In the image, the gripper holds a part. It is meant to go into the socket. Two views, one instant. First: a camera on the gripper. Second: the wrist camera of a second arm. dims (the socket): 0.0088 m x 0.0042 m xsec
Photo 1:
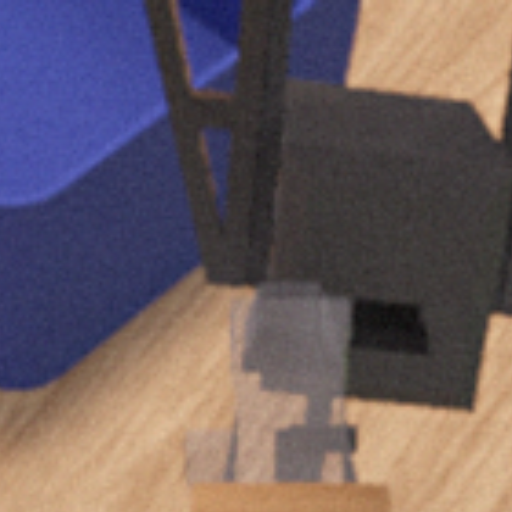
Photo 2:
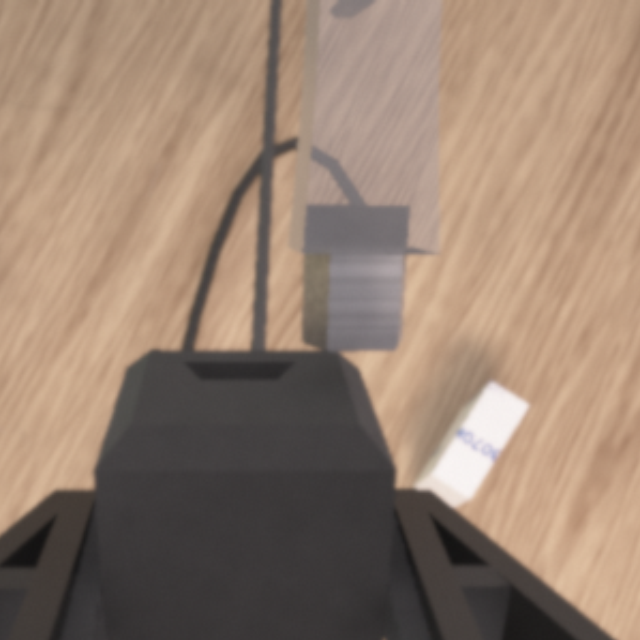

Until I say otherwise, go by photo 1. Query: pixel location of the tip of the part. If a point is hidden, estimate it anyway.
x=289, y=302
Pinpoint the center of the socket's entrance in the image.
x=385, y=326
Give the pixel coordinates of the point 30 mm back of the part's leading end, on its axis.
x=289, y=474
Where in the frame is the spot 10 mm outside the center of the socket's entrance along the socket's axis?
x=393, y=361
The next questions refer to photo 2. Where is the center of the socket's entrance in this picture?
x=239, y=370
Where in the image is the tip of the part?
x=357, y=347
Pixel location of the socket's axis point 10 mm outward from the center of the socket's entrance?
x=239, y=234
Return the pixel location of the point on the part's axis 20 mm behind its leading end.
x=370, y=42
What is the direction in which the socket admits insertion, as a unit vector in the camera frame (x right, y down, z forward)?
[-0.02, 0.89, 0.46]
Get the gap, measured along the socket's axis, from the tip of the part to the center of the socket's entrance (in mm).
2.4 mm
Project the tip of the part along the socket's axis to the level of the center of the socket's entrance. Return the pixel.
x=355, y=378
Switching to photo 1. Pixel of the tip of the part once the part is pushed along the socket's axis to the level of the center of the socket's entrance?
x=288, y=295
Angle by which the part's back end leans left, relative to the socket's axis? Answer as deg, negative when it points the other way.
2
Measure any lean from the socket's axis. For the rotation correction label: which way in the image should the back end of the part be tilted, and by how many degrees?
Right, 2°
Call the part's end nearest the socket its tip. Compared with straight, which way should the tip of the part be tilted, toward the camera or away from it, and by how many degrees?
Away from the camera, 7°
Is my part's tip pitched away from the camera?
No.
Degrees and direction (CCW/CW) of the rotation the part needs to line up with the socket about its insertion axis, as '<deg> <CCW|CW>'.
6 CW
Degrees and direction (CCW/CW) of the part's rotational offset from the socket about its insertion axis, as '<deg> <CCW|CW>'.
6 CCW
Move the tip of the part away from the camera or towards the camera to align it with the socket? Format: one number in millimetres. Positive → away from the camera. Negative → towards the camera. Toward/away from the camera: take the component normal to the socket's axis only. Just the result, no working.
4.0
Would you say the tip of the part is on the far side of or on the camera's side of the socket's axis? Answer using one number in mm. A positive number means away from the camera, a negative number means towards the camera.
-4.0
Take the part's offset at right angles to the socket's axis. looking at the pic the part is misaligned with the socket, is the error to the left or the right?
to the left
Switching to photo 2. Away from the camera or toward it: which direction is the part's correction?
Away from the camera.
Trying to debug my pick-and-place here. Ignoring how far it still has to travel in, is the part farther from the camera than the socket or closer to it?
Closer
